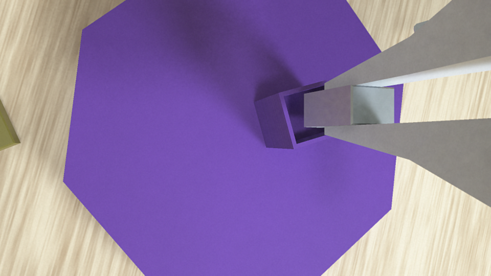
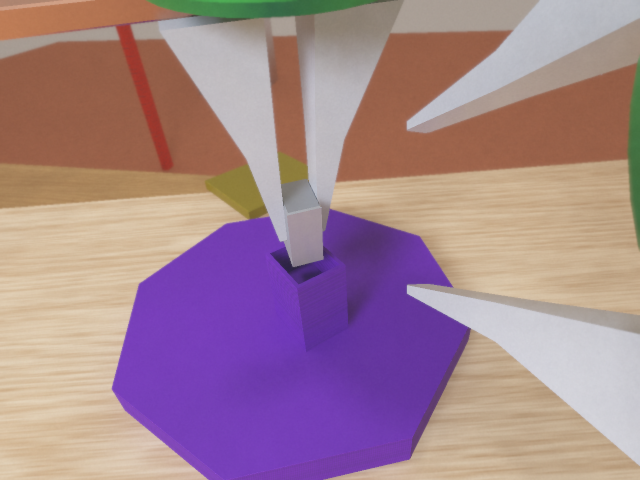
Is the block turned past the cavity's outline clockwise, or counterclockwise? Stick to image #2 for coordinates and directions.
clockwise
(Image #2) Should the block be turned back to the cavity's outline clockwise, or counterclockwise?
counterclockwise
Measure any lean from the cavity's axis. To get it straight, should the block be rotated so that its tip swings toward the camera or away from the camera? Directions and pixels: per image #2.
Toward the camera
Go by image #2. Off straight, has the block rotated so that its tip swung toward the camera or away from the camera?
Away from the camera
